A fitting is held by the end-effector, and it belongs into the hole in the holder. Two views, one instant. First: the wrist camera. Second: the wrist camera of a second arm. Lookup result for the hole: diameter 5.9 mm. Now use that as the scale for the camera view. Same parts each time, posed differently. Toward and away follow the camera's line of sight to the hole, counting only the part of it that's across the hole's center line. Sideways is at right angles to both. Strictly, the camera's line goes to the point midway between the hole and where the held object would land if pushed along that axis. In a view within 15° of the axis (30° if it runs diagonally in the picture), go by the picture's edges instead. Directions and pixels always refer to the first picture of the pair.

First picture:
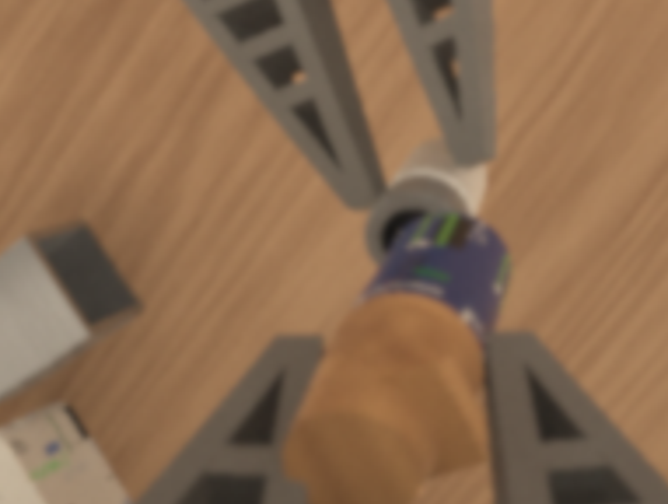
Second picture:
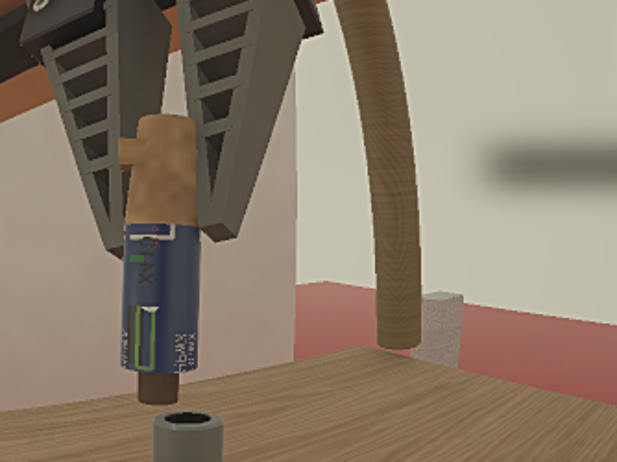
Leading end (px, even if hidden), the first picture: (459, 249)
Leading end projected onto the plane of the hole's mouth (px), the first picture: (462, 242)

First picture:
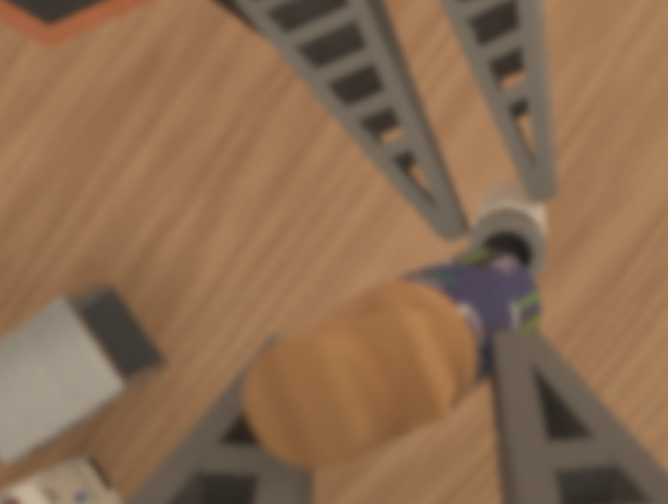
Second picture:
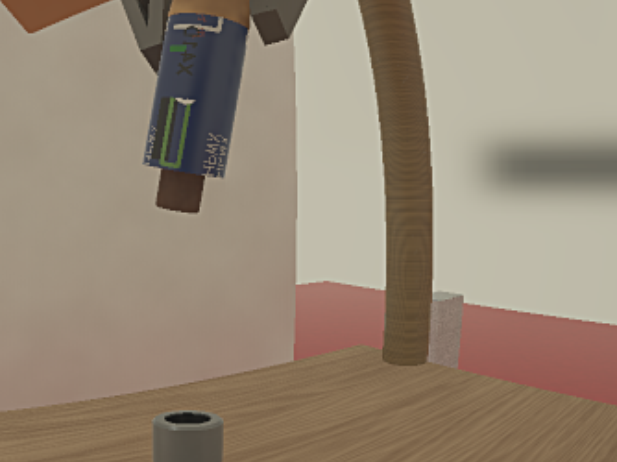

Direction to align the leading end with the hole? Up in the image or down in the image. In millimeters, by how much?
Down, 4 mm
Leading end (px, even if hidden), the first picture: (497, 298)
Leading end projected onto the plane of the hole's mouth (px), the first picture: (504, 227)

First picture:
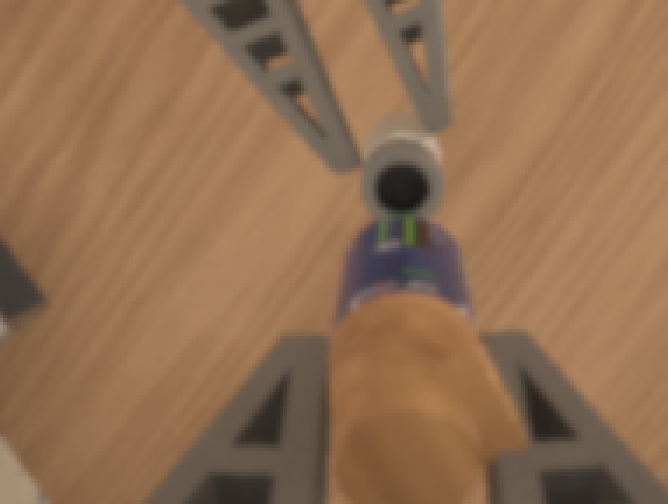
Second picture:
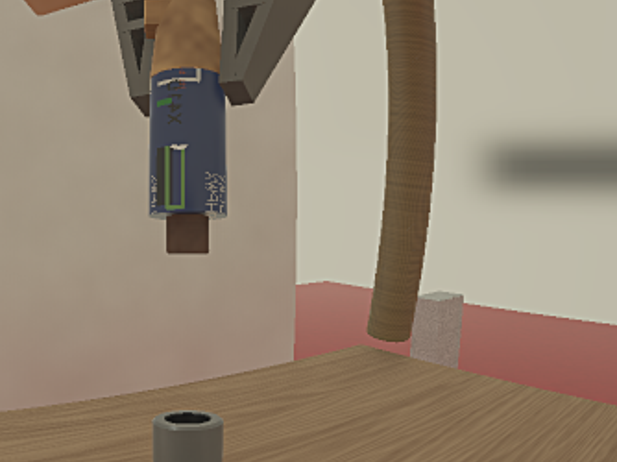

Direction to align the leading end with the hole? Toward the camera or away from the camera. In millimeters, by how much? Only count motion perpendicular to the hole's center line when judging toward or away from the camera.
0 mm
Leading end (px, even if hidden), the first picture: (402, 252)
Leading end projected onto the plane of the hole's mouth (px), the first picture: (401, 189)
